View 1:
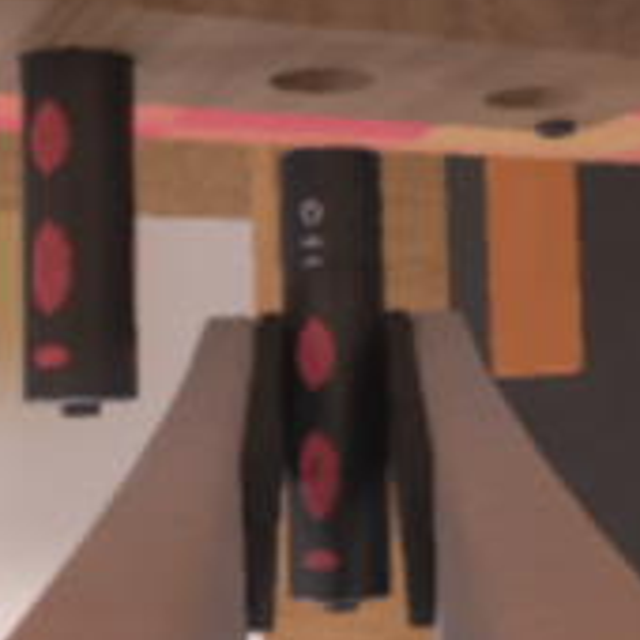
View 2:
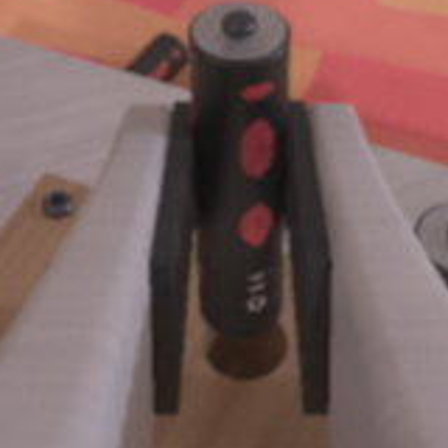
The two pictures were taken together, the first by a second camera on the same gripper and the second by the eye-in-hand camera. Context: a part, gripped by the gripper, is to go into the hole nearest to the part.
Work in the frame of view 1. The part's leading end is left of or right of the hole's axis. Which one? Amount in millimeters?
right, 0.6 mm
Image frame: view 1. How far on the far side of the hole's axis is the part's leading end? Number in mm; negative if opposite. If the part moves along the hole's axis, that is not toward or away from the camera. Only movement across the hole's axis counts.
0.3
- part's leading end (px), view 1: (329, 153)
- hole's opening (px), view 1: (322, 81)
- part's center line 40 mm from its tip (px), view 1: (339, 556)
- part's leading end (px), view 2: (240, 305)
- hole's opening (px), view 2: (245, 343)
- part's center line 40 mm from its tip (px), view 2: (239, 59)
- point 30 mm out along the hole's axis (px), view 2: (245, 179)
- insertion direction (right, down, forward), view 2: [0.02, 0.78, 0.62]
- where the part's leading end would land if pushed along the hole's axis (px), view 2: (240, 341)
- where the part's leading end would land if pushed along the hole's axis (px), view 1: (327, 81)
